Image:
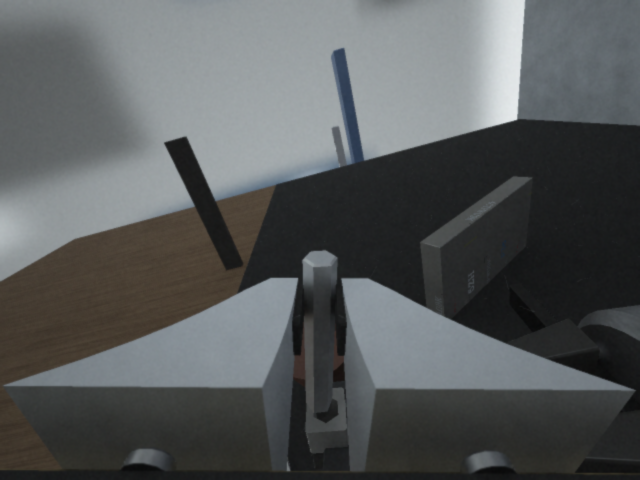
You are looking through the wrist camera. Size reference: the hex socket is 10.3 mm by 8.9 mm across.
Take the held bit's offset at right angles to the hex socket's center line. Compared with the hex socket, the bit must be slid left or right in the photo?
Right
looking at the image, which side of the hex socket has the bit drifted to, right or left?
left
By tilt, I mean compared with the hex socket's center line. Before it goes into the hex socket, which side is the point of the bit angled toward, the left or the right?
It's angled toward the left.
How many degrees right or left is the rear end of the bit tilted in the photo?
8° right.
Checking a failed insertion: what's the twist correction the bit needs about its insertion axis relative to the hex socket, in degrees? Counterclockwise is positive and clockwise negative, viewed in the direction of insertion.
22°
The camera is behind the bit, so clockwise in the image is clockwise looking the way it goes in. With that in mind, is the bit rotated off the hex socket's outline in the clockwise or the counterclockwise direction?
It's rotated off in the clockwise direction.
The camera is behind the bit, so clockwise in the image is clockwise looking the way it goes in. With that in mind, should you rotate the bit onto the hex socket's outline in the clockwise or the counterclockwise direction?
Rotate it in the counterclockwise direction.
